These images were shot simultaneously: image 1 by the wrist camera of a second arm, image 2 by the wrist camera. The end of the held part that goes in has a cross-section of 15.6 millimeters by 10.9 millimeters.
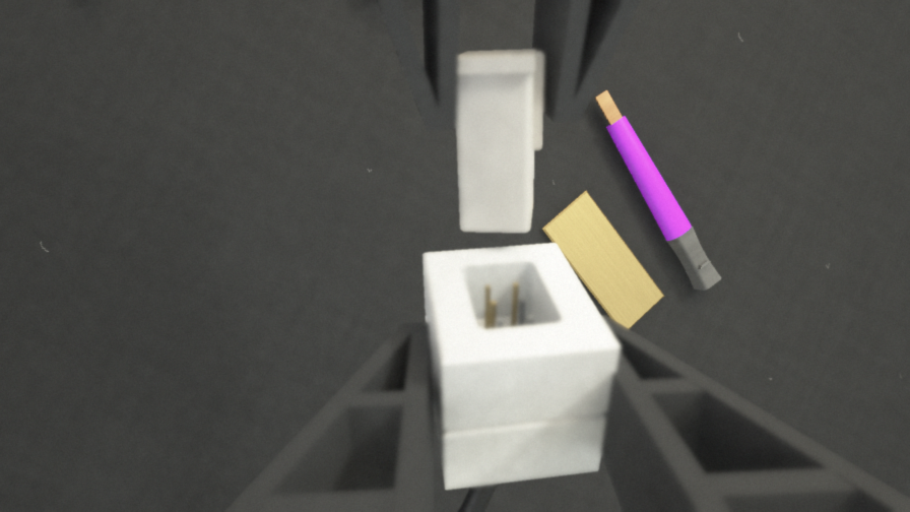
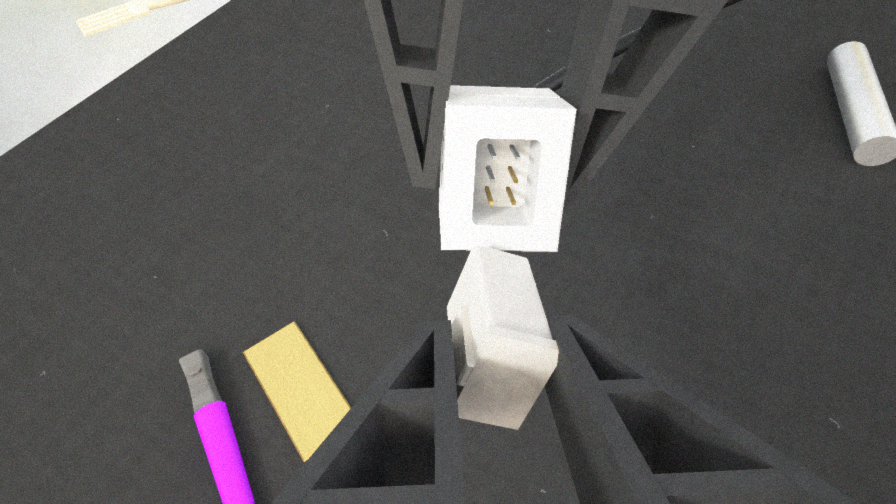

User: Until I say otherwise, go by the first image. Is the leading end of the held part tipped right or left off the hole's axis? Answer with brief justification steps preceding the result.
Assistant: Leading end at [498, 216]
20 mm back along its center line: [497, 92]
If it were straight, that would be at [502, 95]
The difference has a component of 5.5 px left
At about 6.64 px/mm, that's 5.5 / 6.64 = 0.8 mm
Its tail end leans asin(0.8 / 20) = 2° that way, so its leading end points right
So: right

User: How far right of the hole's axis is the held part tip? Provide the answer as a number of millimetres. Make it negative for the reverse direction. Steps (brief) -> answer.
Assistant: Leading end at [498, 216], hole at [508, 292]
Gap along the axis ≈ 2.6 mm
Pushed straight in, it lands at [498, 230]
Its miss has a component of 12.4 px left
Scale that way ≈ 6.49 px/mm
Offset = 12.4 / 6.49 = 1.9 mm
So: -1.9

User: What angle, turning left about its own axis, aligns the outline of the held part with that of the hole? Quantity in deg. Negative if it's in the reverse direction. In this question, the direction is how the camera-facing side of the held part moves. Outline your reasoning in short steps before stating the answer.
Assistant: Across its leading end, its midline runs from [466, 215] to [531, 216]
Matched to the hole, that would run from [466, 218] to [530, 213]
So it's rolled about 17° left
So: -17

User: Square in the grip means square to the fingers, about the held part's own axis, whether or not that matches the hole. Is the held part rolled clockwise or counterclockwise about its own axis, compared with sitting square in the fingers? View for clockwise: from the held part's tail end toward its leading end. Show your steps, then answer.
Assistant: Across its leading end, its midline runs from [466, 215] to [531, 216]
Square in the fingers, that would run from [466, 219] to [530, 212]
So it's rolled about 21° clockwise
So: clockwise

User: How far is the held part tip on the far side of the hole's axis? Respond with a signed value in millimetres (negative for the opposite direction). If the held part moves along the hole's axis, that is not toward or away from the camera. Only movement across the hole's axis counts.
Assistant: 18.9

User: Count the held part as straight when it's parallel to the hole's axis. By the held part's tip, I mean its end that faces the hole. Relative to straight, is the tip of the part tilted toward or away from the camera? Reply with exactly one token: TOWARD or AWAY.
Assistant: TOWARD

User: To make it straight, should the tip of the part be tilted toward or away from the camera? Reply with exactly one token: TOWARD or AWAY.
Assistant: AWAY

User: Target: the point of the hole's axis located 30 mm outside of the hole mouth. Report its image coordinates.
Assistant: [518, 70]

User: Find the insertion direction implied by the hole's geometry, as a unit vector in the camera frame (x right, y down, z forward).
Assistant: [0.01, 0.87, 0.50]

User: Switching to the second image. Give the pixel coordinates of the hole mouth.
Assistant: [505, 183]

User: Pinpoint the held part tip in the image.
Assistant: [486, 284]

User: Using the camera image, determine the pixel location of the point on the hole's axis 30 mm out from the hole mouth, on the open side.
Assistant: [537, 257]

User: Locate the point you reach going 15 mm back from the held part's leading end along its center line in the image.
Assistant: [496, 337]

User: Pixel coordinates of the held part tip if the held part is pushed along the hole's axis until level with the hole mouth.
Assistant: [485, 277]
